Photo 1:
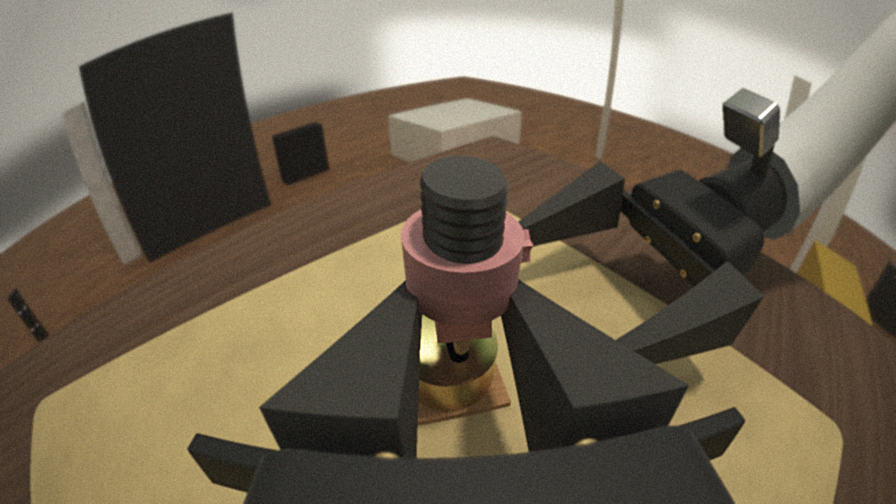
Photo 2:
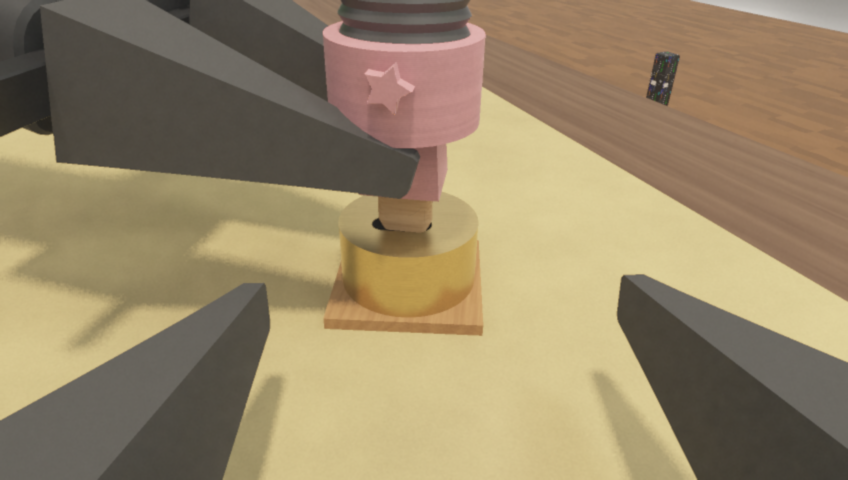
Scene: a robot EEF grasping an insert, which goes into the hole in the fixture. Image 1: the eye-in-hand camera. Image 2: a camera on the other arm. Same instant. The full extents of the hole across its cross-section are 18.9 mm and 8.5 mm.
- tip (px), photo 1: (459, 342)
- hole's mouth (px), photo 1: (456, 345)
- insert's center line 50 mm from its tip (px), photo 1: (462, 251)
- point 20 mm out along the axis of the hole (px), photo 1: (456, 314)
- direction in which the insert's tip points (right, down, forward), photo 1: [0.01, 0.80, 0.60]
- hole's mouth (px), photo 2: (402, 224)
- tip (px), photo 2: (405, 227)
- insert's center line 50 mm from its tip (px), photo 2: (404, 63)
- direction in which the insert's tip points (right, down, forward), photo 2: [-0.01, 0.85, 0.53]
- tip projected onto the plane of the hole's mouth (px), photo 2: (405, 227)
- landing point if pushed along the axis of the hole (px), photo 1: (459, 342)
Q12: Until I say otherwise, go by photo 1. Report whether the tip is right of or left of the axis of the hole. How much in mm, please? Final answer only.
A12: right, 1.6 mm
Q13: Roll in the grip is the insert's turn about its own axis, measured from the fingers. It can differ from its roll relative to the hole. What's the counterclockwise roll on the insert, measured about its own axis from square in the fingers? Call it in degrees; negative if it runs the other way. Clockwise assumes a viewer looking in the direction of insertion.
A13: 5
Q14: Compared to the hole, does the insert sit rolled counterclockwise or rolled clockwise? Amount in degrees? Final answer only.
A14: clockwise, 6°
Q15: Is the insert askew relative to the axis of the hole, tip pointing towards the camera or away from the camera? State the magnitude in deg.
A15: 0°
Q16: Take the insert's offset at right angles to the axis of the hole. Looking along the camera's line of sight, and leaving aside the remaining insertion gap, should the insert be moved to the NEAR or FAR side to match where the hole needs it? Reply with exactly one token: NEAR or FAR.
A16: NEAR
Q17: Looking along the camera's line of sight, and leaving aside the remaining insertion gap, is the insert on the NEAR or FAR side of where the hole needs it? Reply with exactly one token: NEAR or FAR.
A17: FAR
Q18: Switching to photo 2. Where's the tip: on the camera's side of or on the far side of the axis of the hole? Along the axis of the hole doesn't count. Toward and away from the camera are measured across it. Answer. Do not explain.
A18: camera's side
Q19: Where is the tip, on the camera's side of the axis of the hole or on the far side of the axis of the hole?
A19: camera's side
